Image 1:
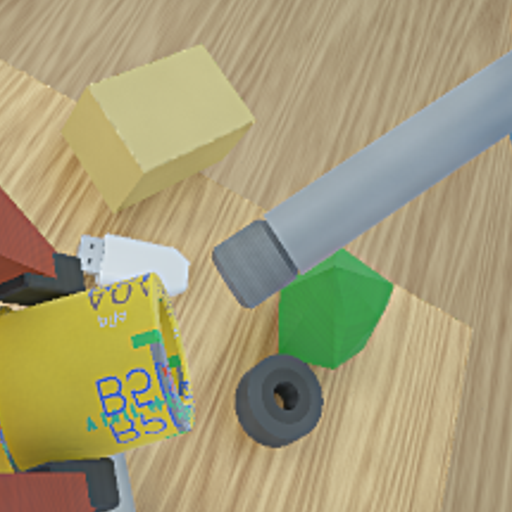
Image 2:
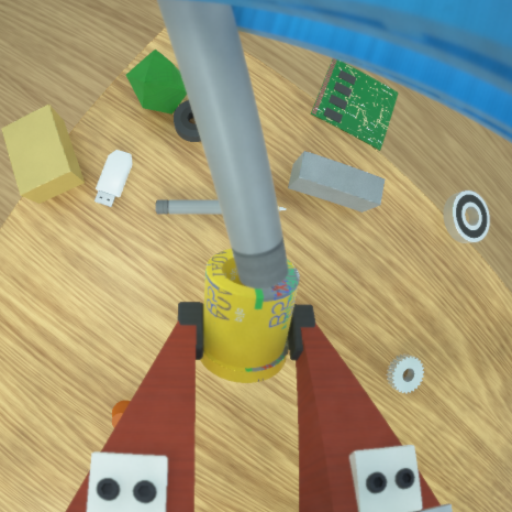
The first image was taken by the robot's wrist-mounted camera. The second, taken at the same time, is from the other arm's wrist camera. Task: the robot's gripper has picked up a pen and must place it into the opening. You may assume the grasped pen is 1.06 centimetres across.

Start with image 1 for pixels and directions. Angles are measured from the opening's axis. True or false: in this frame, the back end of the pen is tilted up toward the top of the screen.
True
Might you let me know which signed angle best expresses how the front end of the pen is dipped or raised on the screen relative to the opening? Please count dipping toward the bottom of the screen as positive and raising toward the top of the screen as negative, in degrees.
+18°
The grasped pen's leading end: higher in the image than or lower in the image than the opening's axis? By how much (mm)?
Higher, 7.6 mm
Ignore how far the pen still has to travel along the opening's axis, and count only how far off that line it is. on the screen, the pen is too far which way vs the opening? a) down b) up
b
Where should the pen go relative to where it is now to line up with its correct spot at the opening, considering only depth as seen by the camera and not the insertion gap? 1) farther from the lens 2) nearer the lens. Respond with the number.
1
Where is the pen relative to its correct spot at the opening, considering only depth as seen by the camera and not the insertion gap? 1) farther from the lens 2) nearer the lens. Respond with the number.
2
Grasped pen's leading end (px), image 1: [227, 282]
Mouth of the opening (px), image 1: [173, 349]
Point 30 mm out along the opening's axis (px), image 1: [345, 298]
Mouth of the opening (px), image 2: [253, 269]
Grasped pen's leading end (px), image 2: [264, 275]
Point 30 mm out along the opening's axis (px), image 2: [264, 166]
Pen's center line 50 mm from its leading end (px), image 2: [202, 31]
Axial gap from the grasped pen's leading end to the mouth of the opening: 13.0 mm
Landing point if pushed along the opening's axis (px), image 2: [257, 323]
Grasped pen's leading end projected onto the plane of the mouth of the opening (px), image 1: [140, 307]
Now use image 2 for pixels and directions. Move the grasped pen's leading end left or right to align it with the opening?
Left
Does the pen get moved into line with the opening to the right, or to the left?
left
